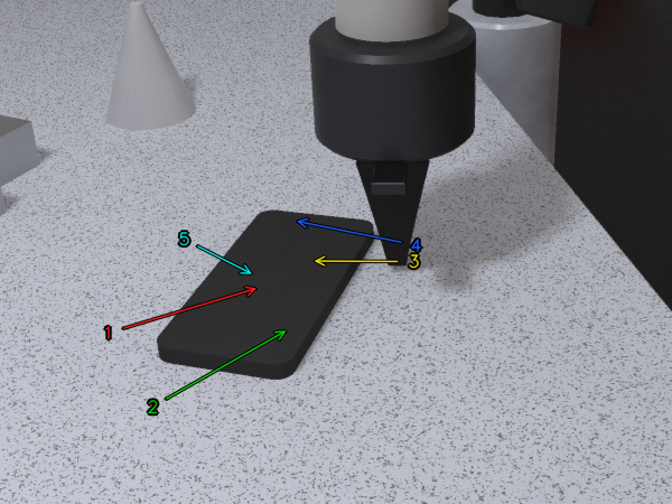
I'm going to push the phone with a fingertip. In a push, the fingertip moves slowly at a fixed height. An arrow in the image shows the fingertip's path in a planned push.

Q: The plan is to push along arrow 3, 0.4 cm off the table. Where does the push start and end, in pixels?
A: From (397, 261) to (315, 261)

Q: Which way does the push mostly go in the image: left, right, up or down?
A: left

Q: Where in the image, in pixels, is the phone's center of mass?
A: (274, 285)

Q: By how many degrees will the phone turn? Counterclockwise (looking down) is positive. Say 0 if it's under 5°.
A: 16
